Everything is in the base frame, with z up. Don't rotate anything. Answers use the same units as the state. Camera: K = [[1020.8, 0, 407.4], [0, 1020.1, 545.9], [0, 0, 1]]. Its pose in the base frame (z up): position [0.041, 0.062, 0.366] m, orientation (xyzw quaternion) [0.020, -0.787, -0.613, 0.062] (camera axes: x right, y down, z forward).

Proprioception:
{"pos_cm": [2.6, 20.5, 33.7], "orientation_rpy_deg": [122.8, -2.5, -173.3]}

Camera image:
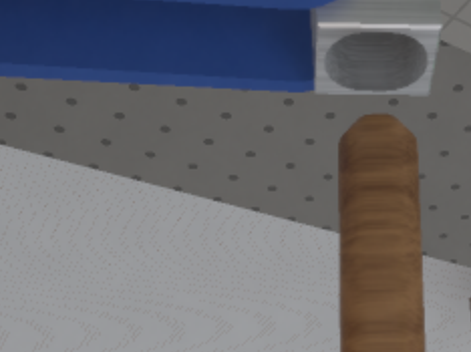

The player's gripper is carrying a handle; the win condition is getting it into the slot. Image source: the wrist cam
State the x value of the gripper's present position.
2.6
